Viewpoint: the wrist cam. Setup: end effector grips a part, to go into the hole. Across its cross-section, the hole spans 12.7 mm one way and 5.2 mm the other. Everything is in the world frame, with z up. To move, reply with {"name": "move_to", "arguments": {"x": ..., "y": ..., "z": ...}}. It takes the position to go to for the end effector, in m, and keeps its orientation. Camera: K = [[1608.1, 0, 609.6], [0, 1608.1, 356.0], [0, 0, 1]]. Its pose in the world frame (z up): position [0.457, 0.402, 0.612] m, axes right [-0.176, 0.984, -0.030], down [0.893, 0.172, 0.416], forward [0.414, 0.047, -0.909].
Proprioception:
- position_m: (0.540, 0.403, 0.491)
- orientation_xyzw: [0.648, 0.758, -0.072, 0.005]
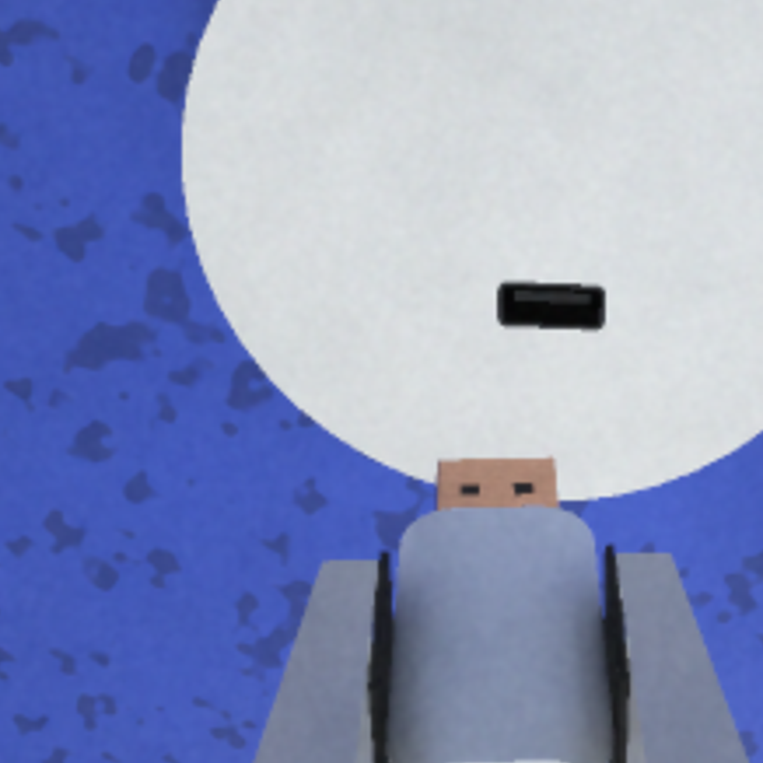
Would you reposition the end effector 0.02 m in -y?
{"name": "move_to", "arguments": {"x": 0.540, "y": 0.383, "z": 0.491}}
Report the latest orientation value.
[0.648, 0.758, -0.072, 0.005]
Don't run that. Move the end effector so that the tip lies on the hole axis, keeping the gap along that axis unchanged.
{"name": "move_to", "arguments": {"x": 0.539, "y": 0.406, "z": 0.491}}
